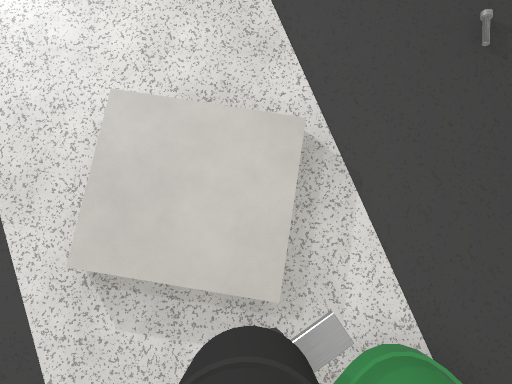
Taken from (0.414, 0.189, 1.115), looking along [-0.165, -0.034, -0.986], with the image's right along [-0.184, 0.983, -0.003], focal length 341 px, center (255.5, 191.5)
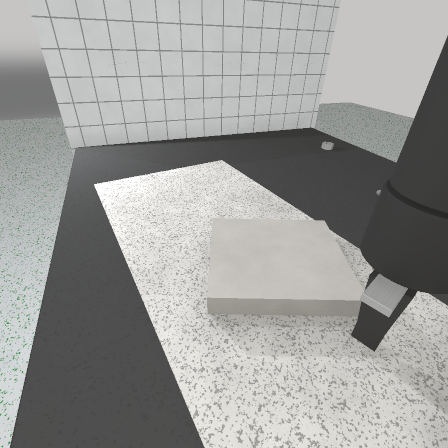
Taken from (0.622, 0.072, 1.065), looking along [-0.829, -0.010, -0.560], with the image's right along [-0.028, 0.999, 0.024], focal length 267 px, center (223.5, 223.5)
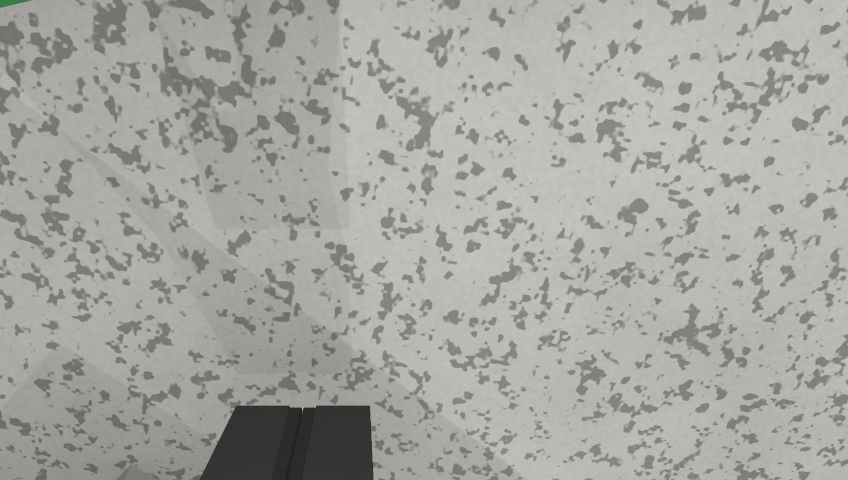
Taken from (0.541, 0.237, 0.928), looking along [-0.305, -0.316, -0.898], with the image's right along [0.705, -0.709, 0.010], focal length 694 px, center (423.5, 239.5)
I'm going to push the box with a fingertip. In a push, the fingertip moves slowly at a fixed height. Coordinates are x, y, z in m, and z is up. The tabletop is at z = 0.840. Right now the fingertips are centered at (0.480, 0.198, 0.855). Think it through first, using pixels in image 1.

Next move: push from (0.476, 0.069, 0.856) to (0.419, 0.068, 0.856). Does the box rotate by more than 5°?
Center of mass: (193, 192)
Path: (80, 303) to (98, 227)
Looking along the push, its line passes 0.065 m left of the center of mass.
Pushing on the left turns it clockwise.
Answer: Yes
